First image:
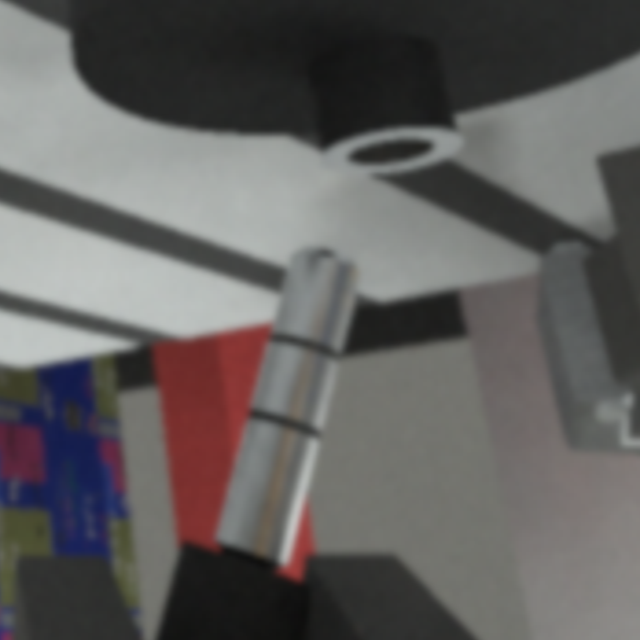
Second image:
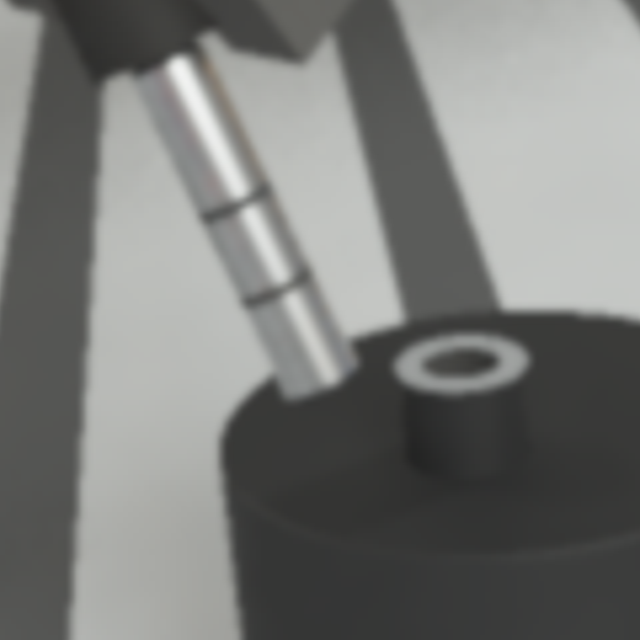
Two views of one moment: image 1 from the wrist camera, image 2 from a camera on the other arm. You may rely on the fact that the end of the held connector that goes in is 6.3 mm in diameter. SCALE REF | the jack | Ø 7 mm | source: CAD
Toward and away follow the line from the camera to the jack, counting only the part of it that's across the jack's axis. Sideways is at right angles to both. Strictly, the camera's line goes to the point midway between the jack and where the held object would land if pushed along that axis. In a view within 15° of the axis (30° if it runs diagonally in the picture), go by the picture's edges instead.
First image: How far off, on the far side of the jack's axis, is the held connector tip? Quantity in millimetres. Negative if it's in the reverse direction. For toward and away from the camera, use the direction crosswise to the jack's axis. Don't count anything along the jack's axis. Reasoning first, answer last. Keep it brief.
The first image: tip at (328, 255), jack at (390, 151)
The second image: tip at (326, 388), jack at (461, 363)
Let g be the gap along the axis, d the offset away from the first image's camera, and s the offset to the right in the first image
s ≈ -6.7 mm
In the first image it looks 8.9 mm out along the axis: 0.95 g + 0.31 d + 0.01 s = 8.9
In the second image it looks -1.3 mm out along the axis: 0.91 g - 0.39 d - 0.12 s = -1.3
Solving: g = 4.4 mm, d = 15.6 mm
=> 15.6
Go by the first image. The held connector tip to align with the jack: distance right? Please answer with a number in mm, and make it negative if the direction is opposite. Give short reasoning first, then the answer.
Tip at (328, 255), jack at (390, 151)
Gap along the axis ≈ 4.4 mm
Pushed straight in, it lands at (320, 211)
Its miss has a component of 79.3 px left
Scale that way ≈ 11.88 px/mm
Offset = 79.3 / 11.88 = 6.7 mm
=> 6.7
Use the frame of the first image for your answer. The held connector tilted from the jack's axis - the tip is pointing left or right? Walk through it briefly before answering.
Tip at (328, 255)
30 mm back along its center line: (248, 563)
If it were straight, that would be at (385, 585)
The difference has a component of 133.0 px left
At about 11.93 px/mm, that's 133.0 / 11.93 = 11.1 mm
Its back end leans asin(11.1 / 30) = 22° that way, so its tip points right
=> Right
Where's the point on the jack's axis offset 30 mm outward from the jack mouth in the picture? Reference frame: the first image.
(462, 515)
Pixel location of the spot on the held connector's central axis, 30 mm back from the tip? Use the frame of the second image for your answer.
(161, 50)
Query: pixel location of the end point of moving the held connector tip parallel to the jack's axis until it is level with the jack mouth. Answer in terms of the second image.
(331, 437)
